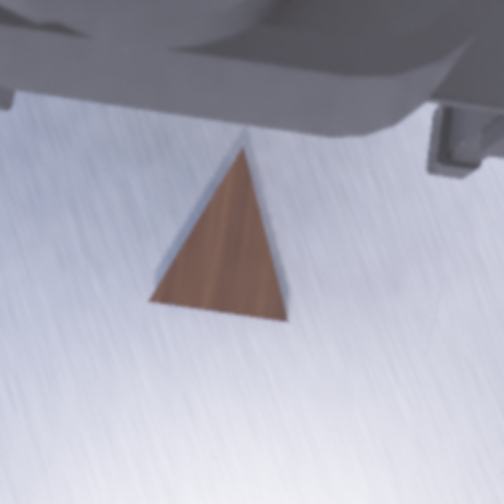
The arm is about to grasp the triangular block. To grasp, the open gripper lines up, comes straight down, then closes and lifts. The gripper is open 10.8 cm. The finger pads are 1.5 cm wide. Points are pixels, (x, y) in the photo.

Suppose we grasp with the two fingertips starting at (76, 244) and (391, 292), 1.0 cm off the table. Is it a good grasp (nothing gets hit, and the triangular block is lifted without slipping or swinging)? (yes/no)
yes
